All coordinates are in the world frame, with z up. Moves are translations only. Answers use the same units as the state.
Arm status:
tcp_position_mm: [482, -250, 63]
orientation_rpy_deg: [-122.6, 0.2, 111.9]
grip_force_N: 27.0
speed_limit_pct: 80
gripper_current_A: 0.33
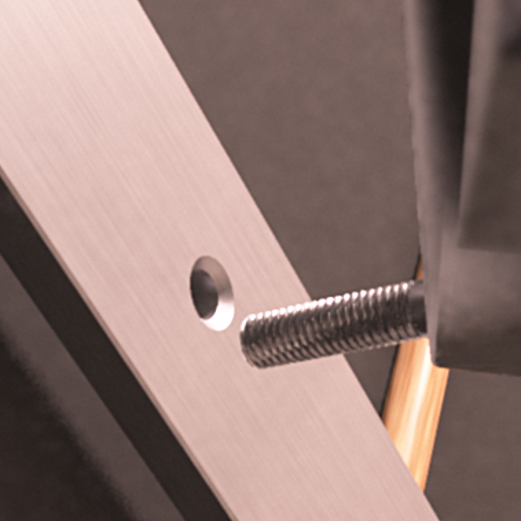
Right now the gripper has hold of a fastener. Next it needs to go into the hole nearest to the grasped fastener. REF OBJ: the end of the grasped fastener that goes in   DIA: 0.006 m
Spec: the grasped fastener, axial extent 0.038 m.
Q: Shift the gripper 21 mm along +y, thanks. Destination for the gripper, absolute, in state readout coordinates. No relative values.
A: [482, -229, 63]
